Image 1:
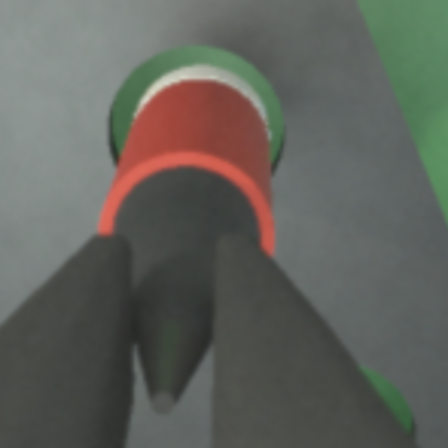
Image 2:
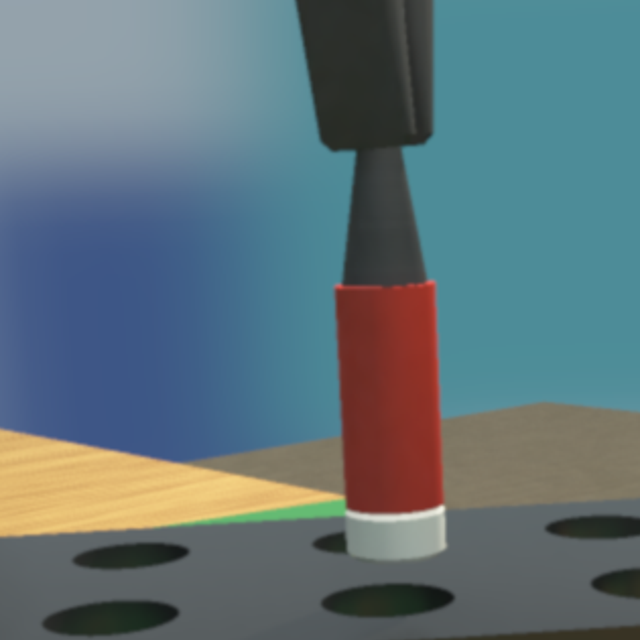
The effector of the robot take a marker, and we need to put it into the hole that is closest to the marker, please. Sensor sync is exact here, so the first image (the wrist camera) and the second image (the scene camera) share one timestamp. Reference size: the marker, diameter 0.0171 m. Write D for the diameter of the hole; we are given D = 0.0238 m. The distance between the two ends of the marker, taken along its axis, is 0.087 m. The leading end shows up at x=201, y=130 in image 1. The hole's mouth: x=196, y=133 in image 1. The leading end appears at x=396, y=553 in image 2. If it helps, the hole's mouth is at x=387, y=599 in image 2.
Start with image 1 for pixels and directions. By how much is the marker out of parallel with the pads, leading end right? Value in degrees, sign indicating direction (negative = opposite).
+1

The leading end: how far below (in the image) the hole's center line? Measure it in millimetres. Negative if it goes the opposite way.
-2.4

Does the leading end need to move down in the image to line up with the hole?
Yes

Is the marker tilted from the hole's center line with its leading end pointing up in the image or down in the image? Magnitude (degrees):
0 degrees
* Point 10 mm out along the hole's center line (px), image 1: x=193, y=151
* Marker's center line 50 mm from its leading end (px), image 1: x=184, y=248
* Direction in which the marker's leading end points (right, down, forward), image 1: [0.01, -0.27, 0.96]
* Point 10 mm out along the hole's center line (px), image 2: x=385, y=544
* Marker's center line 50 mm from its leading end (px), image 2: x=383, y=264
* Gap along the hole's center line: 8.7 mm
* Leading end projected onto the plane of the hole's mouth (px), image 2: x=398, y=601
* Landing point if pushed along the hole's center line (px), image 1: x=203, y=115
